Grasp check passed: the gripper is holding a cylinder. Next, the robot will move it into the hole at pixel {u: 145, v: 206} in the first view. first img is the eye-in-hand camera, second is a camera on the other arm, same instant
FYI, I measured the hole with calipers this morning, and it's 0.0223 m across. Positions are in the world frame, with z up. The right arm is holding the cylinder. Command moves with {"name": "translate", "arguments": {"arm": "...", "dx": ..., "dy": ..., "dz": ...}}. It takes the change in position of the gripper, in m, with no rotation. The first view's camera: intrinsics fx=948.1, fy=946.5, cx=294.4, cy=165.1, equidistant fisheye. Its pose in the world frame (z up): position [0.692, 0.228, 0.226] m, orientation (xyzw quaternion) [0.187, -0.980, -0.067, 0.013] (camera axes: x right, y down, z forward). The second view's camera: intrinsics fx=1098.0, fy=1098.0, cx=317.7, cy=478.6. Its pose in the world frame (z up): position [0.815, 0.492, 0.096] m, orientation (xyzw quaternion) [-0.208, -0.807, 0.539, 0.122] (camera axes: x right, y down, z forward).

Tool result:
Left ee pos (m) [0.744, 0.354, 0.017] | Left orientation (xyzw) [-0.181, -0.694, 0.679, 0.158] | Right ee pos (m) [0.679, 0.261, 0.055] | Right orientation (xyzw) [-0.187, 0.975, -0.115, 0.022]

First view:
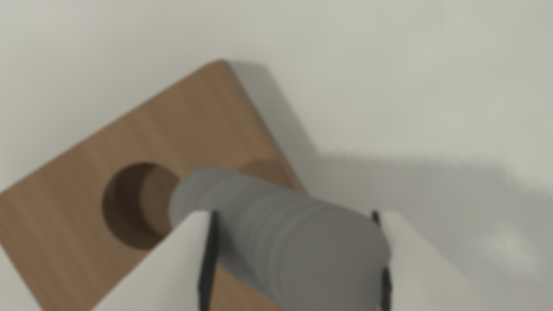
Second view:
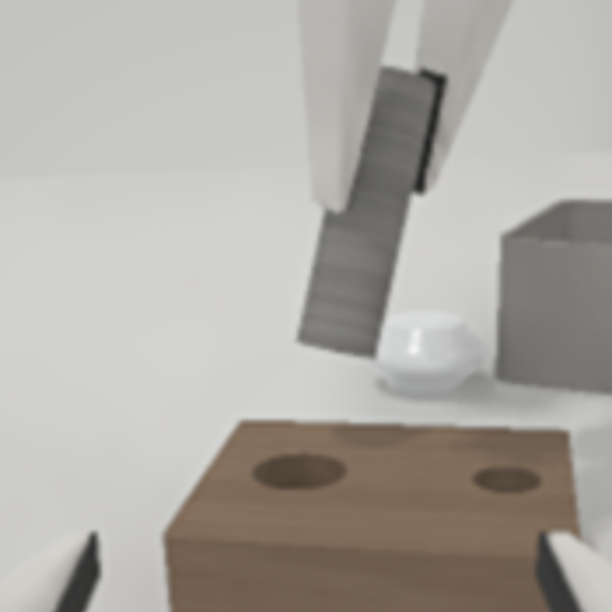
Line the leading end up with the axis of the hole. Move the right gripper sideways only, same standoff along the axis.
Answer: {"name": "translate", "arguments": {"arm": "right", "dx": 0.016, "dy": 0.010, "dz": 0.000}}

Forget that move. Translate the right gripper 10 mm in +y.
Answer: {"name": "translate", "arguments": {"arm": "right", "dx": 0.000, "dy": 0.010, "dz": 0.000}}

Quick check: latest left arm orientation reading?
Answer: [-0.181, -0.694, 0.679, 0.158]
